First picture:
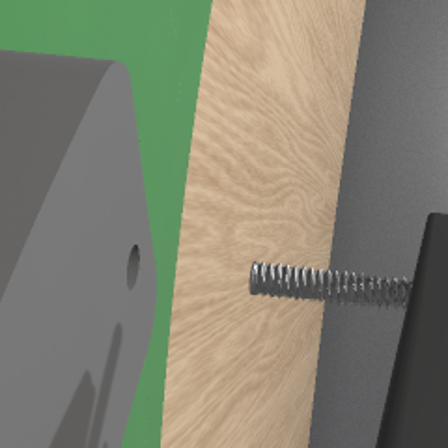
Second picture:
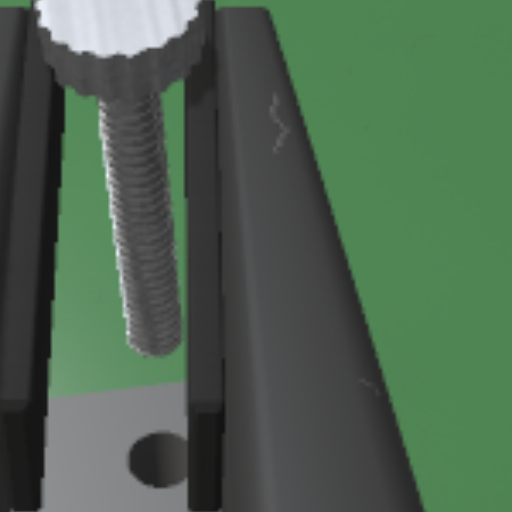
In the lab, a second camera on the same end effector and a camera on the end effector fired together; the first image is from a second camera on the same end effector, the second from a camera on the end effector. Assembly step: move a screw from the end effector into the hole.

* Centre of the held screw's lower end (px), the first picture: x=252, y=277
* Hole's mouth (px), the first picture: x=133, y=267
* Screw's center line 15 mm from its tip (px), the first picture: x=358, y=289
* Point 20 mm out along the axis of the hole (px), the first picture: x=270, y=286
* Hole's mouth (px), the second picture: x=161, y=459
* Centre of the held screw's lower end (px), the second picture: x=155, y=337
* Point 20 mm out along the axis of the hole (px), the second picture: x=154, y=327
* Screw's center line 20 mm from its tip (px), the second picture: x=138, y=181
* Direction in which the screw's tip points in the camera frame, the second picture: [0.06, 0.74, 0.66]
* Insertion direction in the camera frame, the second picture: [0.03, 0.75, 0.66]
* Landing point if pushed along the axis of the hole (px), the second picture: x=162, y=449
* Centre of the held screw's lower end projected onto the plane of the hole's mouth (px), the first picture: x=135, y=262
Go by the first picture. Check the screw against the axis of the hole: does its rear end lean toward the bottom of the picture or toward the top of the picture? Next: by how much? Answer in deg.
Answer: Up, 1 degree
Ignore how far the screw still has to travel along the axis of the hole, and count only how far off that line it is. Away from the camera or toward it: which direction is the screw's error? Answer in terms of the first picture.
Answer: Away from the camera.
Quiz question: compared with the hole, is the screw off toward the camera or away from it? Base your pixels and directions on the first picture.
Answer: Away from it
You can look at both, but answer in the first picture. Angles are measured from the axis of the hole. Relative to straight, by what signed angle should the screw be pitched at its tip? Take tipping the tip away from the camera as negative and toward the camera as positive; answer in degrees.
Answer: +2°
